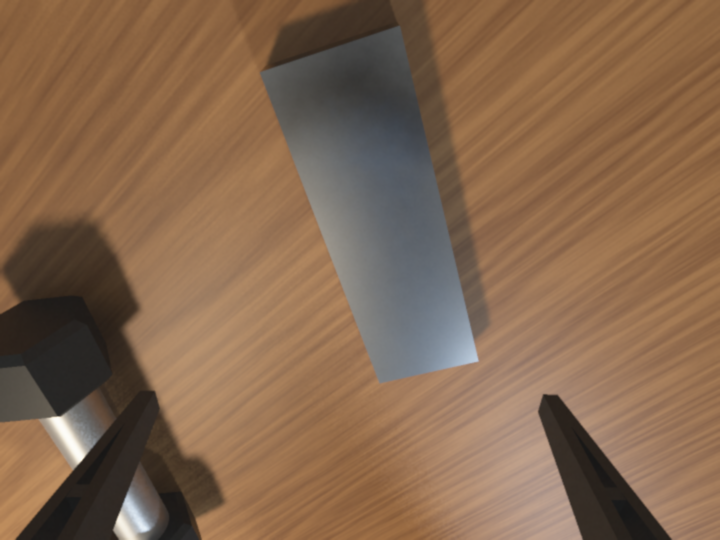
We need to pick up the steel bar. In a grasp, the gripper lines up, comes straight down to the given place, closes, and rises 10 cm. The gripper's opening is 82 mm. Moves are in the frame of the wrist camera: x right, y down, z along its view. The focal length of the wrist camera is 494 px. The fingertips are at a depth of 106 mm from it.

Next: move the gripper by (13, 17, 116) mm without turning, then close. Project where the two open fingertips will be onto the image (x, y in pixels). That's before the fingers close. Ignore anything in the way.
(292, 369) and (474, 370)

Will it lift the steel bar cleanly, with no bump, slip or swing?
No
